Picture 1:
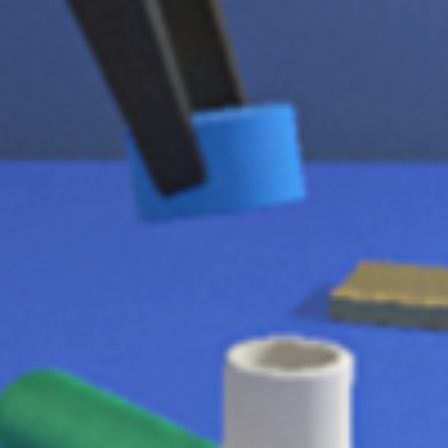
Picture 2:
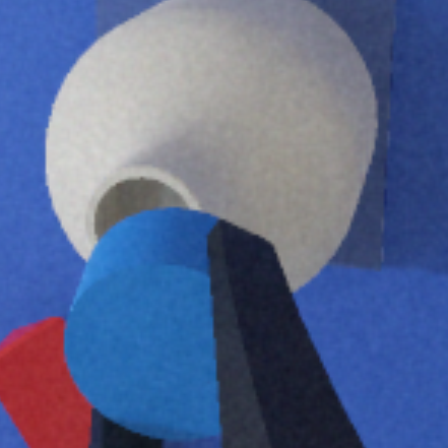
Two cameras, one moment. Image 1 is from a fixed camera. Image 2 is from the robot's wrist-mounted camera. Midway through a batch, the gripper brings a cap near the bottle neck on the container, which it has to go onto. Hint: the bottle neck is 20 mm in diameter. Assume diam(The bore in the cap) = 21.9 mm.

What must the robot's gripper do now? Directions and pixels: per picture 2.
Tilt the cap's tail end 6 degrees left and 12 degrees up in the image, pivoting on its leading end. Shift the cap 11.3 mm left. Then guide it straight on.
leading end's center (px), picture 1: x=221, y=208
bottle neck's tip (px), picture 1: x=288, y=355
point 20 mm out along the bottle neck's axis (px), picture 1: x=290, y=234
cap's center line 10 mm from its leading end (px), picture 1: x=212, y=145
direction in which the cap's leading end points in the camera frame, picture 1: [0.13, 0.99, 0.08]
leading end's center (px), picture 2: x=180, y=292
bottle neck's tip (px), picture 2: x=143, y=228
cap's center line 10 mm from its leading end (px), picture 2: x=171, y=334
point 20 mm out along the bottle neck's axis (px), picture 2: x=108, y=270
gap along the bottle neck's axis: 24.7 mm
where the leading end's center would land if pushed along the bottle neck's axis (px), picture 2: x=215, y=236
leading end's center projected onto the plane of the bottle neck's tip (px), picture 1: x=218, y=360

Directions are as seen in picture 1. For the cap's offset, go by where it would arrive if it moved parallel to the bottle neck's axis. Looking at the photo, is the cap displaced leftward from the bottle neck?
Yes

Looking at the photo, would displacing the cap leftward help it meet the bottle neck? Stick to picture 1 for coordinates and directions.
No
